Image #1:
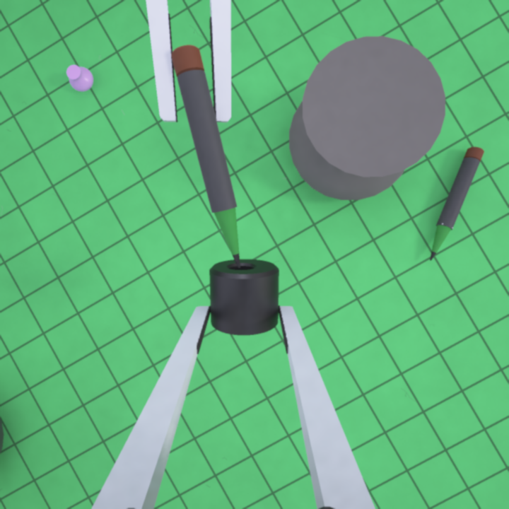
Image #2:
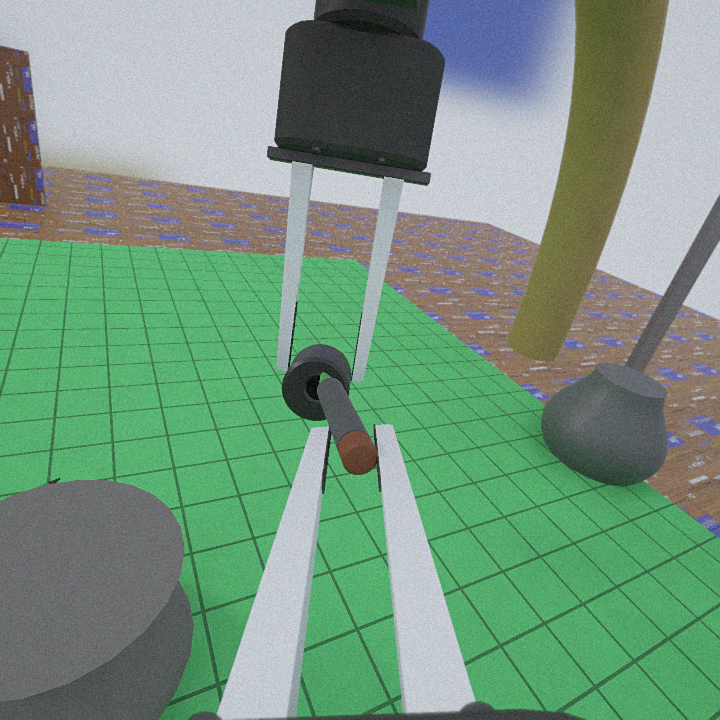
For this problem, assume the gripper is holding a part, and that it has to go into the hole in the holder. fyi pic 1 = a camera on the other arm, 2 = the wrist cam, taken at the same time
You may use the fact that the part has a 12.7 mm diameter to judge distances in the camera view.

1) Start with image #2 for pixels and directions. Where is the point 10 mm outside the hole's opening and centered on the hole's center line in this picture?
[316, 395]

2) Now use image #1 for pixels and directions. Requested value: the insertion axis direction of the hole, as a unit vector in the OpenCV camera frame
[0.00, 0.98, 0.20]

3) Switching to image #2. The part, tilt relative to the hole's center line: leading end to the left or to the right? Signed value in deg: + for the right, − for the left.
-12

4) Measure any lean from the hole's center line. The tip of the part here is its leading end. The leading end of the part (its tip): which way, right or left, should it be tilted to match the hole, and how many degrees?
Right, 12°

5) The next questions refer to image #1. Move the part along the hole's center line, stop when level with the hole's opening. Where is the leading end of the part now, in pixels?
[239, 271]

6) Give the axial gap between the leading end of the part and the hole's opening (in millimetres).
2.1

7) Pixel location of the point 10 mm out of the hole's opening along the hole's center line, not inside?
[241, 248]

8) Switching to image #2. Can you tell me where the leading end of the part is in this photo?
[321, 371]

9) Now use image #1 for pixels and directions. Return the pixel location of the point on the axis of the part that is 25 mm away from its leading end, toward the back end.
[227, 219]

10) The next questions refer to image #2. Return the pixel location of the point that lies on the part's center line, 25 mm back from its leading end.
[328, 386]

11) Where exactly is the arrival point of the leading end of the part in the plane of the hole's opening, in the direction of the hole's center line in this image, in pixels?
[322, 370]

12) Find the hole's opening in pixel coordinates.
[318, 389]

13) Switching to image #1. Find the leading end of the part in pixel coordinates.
[239, 267]

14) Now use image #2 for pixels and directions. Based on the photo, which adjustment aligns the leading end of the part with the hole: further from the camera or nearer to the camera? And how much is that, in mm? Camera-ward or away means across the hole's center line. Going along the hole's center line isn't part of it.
11.2 mm further

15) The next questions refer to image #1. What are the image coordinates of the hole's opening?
[241, 266]

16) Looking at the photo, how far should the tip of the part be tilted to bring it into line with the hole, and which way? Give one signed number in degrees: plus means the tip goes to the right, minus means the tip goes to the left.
-13°

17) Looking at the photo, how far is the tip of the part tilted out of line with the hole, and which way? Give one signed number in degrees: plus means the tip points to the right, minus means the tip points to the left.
13°
